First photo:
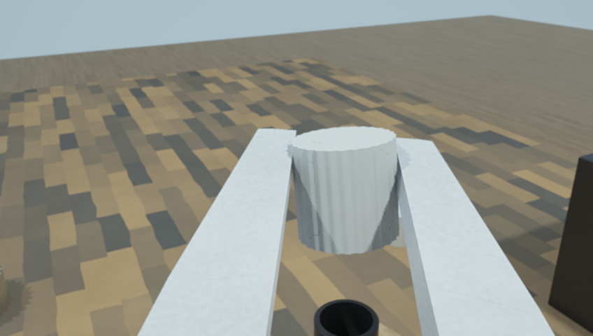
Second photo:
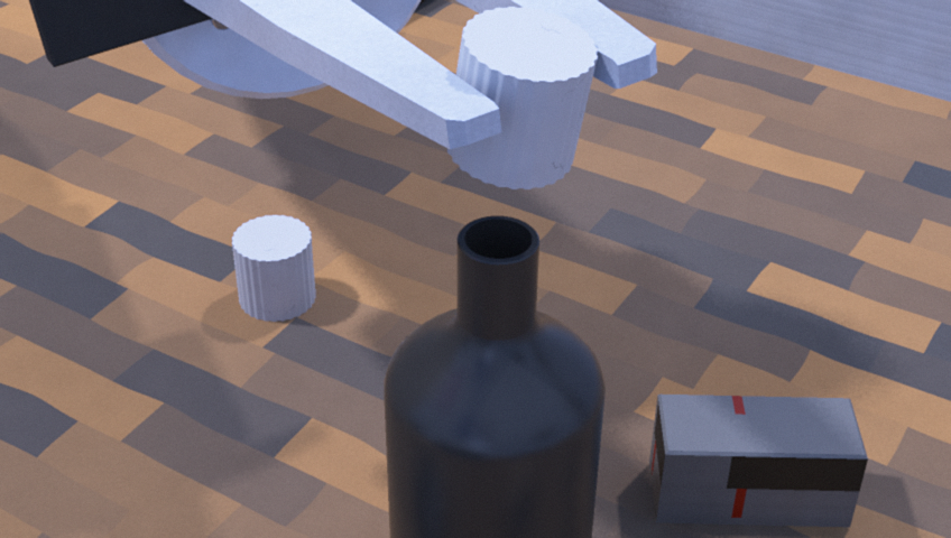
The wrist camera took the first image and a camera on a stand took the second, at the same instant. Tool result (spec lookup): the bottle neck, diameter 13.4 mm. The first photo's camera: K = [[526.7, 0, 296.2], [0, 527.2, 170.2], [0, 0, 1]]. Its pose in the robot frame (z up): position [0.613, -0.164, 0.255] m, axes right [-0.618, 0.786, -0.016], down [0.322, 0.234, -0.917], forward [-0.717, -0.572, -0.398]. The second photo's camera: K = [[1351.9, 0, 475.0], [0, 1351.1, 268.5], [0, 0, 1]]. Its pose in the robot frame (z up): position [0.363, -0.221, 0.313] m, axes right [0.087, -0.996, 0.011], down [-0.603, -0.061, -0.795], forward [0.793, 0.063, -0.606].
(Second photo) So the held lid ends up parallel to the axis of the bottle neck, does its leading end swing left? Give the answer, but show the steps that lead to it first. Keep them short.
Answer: Leading end at [509, 149]
10 mm back along its center line: [520, 94]
If it were straight, that would be at [511, 91]
The difference has a component of 8.8 px right
At about 6.81 px/mm, that's 8.8 / 6.81 = 1.3 mm
Its upper end leans asin(1.3 / 10) = 7° that way, so its leading end points left
So: no

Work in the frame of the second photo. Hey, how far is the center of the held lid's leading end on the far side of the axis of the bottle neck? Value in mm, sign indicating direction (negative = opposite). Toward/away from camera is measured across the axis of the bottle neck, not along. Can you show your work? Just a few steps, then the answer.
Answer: The second photo: leading end at [509, 149], bottle neck at [498, 238]
The first photo: leading end at [348, 232], bottle neck at [346, 318]
Let g be the gap along the axis, d the offset away from the second photo's camera, and s the offset to the right in the second photo
s ≈ 1.4 mm
In the second photo it looks 13.6 mm out along the axis: 0.81 g + 0.59 d = 13.6
In the first photo it looks 16.1 mm out along the axis: 0.78 g - 0.55 d + 0.31 s = 16.1
Solving: g = 18.5 mm, d = -2.3 mm
So: -2.3

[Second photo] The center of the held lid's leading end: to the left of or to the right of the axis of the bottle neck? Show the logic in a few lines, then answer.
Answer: Leading end at [509, 149], bottle neck at [498, 238]
Gap along the axis ≈ 18.5 mm
Pushed straight on, it lands at [506, 247]
Its miss has a component of 8.6 px right
Scale that way ≈ 6.23 px/mm
Offset = 8.6 / 6.23 = 1.4 mm
So: right

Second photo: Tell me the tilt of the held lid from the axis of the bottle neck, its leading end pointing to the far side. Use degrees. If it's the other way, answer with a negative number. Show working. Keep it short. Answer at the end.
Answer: Leading end at [509, 149]
10 mm back along its center line: [520, 94]
If it were straight, that would be at [511, 91]
The difference has a component of 2.3 px to the near side
At about 3.42 px/mm, that's 2.3 / 3.42 = 0.7 mm
Its upper end leans asin(0.7 / 10) = 4° that way, so its leading end points to the far side
So: 4

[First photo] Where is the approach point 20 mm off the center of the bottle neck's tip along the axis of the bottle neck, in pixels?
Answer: [348, 233]

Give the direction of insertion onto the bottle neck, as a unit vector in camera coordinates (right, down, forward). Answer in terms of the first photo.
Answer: [0.02, 0.92, 0.40]

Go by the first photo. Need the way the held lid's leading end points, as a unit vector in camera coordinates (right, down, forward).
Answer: [0.08, 0.96, 0.27]

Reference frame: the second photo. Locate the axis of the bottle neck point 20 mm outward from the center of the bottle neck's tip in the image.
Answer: [501, 132]

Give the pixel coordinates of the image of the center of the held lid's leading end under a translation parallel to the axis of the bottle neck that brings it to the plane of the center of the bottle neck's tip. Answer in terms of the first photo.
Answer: [346, 309]
